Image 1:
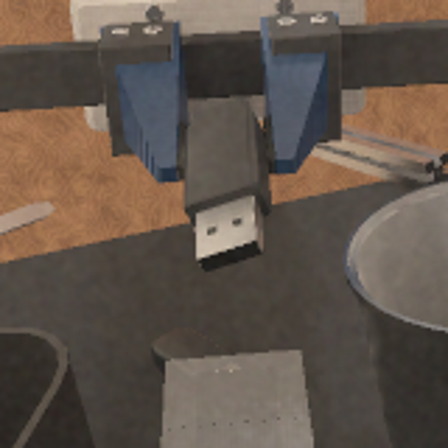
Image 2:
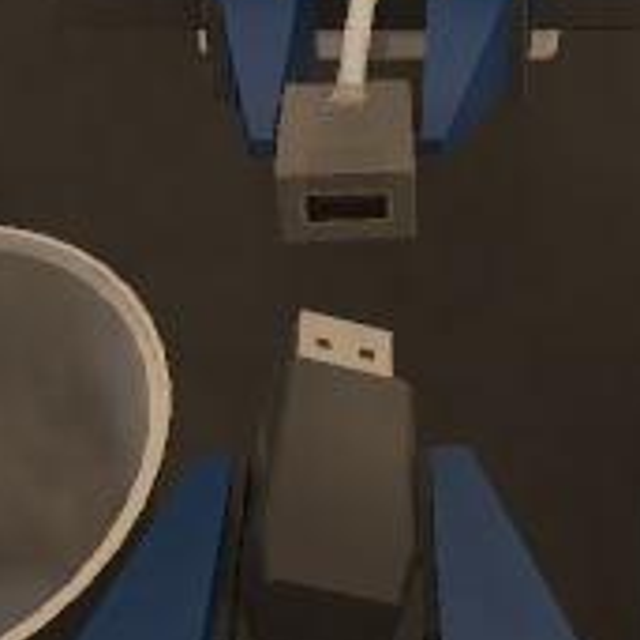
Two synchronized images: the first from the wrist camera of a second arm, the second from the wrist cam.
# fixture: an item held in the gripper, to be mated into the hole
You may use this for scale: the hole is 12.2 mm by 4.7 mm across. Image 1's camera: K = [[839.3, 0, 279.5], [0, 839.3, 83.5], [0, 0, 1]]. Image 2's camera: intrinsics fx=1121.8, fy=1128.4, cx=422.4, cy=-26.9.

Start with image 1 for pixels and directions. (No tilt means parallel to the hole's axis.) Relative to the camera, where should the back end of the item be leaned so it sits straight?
Away from the camera
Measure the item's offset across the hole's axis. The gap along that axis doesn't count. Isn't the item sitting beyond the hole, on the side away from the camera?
No
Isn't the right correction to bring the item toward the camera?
No
